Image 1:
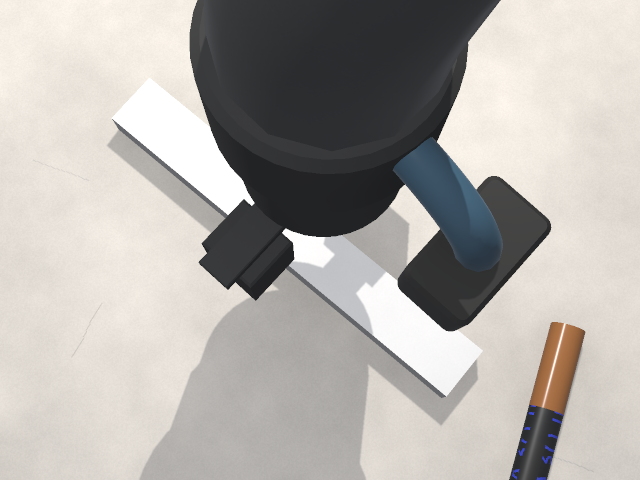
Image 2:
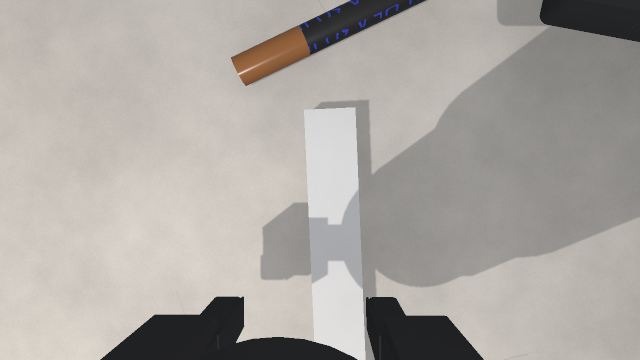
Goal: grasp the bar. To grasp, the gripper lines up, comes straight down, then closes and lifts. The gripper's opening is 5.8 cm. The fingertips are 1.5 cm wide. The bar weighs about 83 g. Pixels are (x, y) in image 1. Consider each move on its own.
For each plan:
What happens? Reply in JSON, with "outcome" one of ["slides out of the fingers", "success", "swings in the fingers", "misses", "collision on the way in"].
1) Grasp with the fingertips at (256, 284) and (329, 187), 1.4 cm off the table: {"outcome": "success"}
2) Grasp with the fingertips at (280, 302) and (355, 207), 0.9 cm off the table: {"outcome": "success"}
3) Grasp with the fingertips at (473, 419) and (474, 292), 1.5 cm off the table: {"outcome": "slides out of the fingers"}
